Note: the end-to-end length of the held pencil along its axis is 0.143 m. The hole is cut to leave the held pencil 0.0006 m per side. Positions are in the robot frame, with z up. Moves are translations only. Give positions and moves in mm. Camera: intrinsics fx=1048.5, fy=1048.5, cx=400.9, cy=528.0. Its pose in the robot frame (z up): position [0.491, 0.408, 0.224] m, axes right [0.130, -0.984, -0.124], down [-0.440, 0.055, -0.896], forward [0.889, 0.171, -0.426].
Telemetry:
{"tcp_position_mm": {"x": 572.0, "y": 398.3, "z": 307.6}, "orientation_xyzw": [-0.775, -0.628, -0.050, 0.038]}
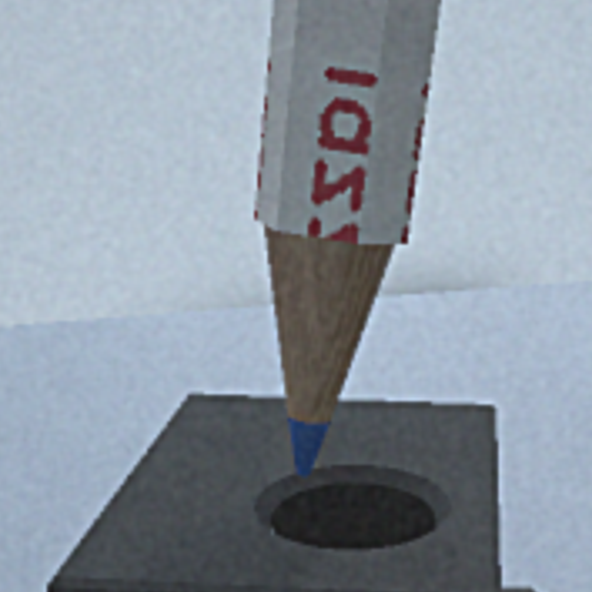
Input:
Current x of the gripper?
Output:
572.0
